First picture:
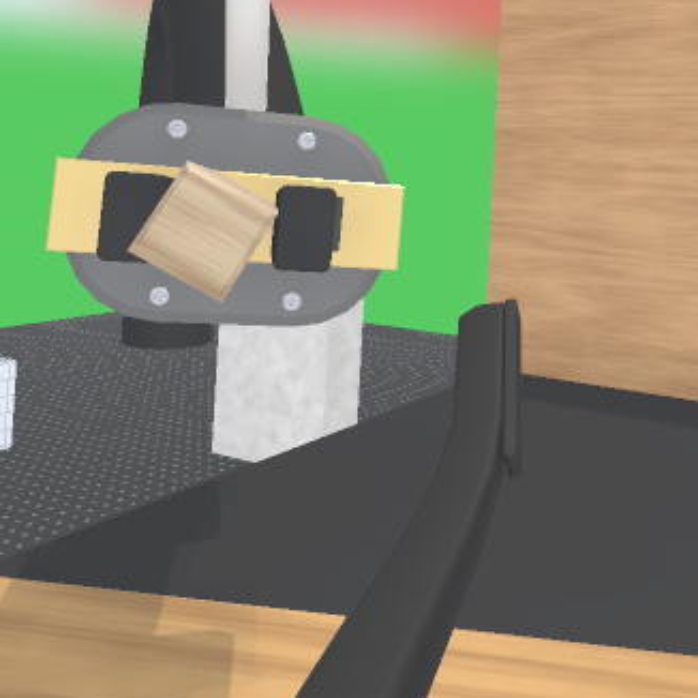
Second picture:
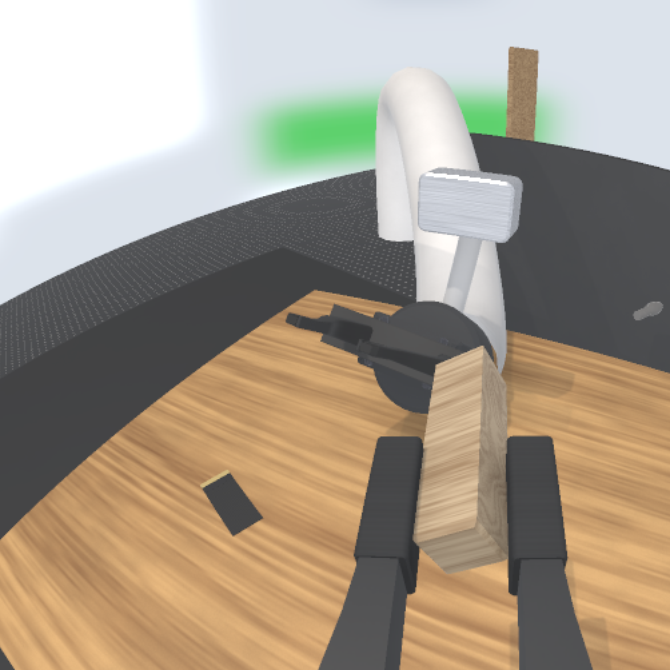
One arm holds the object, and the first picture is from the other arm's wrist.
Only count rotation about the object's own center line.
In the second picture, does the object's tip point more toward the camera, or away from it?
Away

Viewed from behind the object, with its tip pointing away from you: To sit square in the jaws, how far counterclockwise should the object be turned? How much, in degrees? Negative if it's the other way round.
-26.3
